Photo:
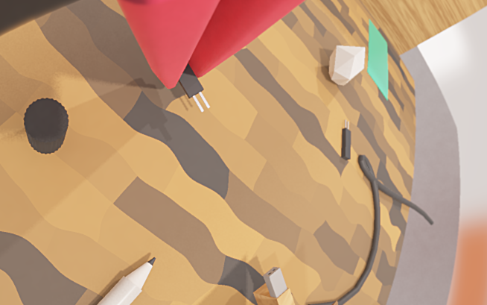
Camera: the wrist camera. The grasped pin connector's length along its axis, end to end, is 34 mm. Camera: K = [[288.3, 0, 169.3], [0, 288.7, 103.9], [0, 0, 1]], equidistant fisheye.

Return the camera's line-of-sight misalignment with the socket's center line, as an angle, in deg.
62
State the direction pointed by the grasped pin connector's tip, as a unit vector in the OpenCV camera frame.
[0.51, 0.86, -0.08]
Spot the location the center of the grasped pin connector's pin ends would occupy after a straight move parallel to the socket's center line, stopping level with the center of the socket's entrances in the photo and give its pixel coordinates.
[269, 272]
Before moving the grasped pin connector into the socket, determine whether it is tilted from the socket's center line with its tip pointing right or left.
Right
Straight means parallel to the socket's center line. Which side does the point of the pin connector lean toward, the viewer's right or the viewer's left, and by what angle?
The viewer's right, 8°
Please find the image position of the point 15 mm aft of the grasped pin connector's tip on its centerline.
[189, 82]
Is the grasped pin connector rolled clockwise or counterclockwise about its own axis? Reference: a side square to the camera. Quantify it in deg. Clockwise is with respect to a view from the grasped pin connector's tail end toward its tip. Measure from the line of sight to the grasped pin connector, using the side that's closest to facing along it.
Can't tell exactly from this view: probably between 4 degrees counterclockwise and 53 degrees counterclockwise. I'd look again from closer, or from another side.
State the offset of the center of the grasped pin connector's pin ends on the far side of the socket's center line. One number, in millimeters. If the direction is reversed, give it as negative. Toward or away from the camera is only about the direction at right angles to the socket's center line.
0.0
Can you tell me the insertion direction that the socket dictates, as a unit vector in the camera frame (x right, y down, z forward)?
[0.37, 0.91, -0.18]
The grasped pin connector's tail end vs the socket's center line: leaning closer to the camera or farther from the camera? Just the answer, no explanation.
Closer
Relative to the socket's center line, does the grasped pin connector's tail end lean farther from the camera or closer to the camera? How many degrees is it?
7 degrees closer
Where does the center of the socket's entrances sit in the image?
[271, 271]
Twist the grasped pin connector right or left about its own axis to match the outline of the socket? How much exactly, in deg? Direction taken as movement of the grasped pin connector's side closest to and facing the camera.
Unclear from this view: probably between 8 degrees right and 57 degrees right. A closer look or another angle would help.
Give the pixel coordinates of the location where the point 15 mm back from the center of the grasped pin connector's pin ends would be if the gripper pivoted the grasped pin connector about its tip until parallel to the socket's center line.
[193, 81]
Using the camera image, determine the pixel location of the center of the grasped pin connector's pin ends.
[205, 109]
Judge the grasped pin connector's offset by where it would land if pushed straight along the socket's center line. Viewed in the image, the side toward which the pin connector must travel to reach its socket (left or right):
Right
